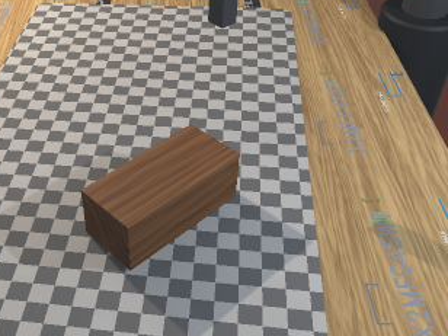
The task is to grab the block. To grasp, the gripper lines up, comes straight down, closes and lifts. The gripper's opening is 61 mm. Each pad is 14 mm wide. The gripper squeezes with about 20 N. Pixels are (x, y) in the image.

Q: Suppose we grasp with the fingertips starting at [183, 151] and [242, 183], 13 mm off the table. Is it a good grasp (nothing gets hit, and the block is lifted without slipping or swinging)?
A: Yes
